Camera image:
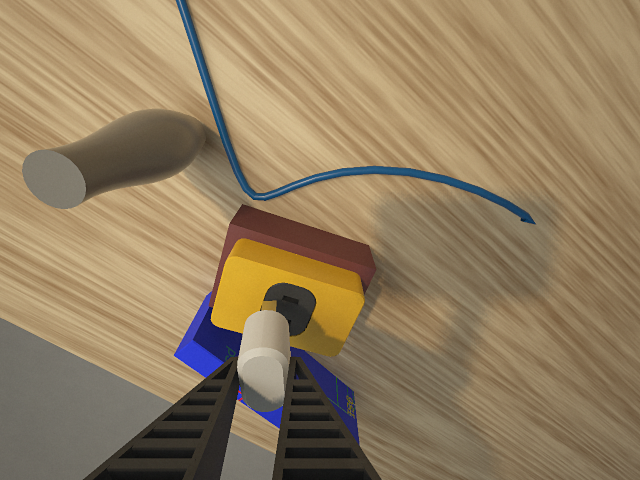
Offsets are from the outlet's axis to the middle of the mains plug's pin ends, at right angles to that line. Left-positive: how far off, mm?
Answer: 7.2 mm

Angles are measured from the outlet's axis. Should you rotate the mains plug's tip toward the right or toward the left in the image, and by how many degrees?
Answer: Toward the right, 5°

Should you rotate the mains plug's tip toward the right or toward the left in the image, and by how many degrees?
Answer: Toward the right, 5°

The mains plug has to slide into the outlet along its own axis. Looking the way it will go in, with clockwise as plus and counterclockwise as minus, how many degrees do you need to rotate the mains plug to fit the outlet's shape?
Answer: +20°
